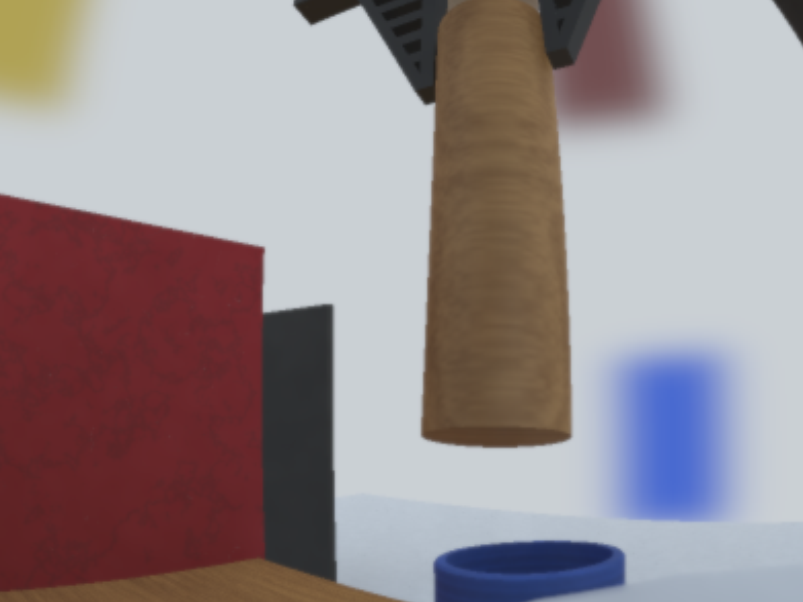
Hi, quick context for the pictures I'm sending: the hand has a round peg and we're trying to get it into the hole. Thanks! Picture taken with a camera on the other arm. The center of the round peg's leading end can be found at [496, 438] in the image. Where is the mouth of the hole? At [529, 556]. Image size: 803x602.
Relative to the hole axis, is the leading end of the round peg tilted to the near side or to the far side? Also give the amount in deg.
8 degrees to the near side

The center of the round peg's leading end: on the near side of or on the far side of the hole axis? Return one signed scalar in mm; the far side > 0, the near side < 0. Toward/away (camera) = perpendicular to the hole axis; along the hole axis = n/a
8.6

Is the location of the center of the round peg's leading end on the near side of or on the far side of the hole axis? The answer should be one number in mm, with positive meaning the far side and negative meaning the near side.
8.6

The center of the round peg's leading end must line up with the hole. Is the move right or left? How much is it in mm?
4.5 mm right

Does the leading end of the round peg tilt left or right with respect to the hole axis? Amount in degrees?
3 degrees left

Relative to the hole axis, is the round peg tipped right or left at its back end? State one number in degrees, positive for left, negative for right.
-3

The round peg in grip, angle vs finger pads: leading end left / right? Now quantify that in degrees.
2 degrees left
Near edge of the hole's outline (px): [532, 573]
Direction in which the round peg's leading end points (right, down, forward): [-0.05, 0.93, -0.38]
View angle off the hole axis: 79 degrees
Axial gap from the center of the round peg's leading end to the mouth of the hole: 17.4 mm
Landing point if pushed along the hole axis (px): [499, 546]
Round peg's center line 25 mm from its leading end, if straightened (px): [490, 282]
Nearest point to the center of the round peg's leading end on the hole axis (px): [526, 437]
